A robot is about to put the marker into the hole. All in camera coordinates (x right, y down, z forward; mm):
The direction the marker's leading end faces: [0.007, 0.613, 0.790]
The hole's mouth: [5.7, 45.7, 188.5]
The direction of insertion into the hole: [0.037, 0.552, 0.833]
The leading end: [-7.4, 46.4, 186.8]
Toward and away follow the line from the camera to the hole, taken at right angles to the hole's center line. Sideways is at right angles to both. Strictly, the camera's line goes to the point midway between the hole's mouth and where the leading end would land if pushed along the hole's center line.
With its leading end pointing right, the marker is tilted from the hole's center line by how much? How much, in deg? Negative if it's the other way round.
-2
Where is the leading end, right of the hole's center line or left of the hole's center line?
Left
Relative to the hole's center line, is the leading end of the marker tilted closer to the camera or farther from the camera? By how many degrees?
4 degrees closer
